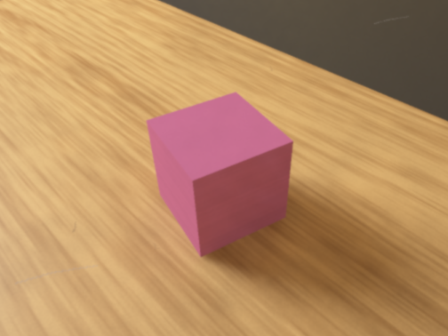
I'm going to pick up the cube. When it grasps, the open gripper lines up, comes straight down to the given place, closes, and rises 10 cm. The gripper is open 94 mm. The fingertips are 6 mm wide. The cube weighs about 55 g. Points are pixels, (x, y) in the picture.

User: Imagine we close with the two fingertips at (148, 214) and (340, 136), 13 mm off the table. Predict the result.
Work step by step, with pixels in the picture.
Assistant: Way in: clear.
The fingers overlap it by 26 mm from their tips.
Width at the pads: 38 mm
Once gripped, the pads press on it head-on.
Weight: about 55 g
Center of mass: (219, 171), 2 mm horizontally from the middle of where it's gripped
The pads can hold that.
Answer: It's held firmly, and lifts cleanly.
